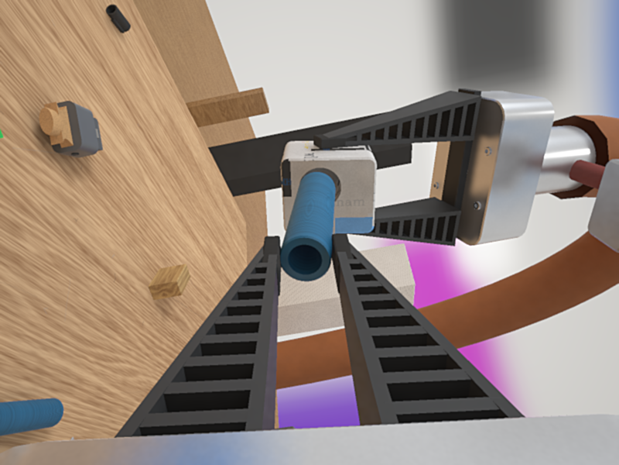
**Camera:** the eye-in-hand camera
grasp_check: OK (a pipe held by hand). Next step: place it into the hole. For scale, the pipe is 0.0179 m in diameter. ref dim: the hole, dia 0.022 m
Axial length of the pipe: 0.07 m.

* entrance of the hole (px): (320,188)
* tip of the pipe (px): (316,189)
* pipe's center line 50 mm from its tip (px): (309,234)
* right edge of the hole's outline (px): (341,187)
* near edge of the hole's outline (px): (319,167)
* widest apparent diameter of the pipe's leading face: 37 px
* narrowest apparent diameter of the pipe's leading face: 35 px
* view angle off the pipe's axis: 20°
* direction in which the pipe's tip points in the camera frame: [0.07, -0.43, 0.90]
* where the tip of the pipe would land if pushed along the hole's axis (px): (316,180)
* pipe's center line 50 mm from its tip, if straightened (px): (317,234)

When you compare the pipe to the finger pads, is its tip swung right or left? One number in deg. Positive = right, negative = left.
7

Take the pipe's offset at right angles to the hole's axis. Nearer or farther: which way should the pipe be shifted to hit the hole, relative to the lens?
Farther

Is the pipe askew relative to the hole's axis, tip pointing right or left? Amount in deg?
right, 3°

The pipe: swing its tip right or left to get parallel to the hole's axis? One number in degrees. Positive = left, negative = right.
3
